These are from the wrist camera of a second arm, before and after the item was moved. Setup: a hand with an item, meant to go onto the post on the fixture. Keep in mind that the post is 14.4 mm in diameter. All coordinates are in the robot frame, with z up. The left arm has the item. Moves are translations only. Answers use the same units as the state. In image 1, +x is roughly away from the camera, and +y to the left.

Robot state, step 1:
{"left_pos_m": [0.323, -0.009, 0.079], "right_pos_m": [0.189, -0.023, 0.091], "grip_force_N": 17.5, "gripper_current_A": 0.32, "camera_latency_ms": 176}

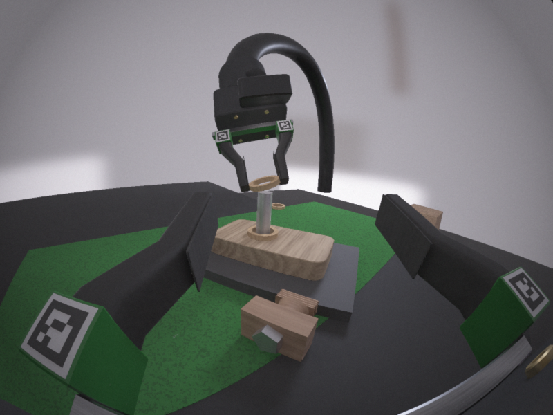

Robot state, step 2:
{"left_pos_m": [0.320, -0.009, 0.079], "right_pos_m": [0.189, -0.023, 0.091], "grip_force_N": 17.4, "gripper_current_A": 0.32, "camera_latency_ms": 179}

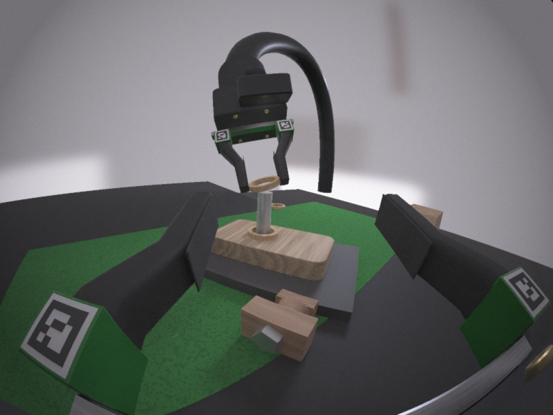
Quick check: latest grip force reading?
17.4 N
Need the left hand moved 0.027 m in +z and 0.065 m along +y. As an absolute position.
[0.320, 0.056, 0.106]
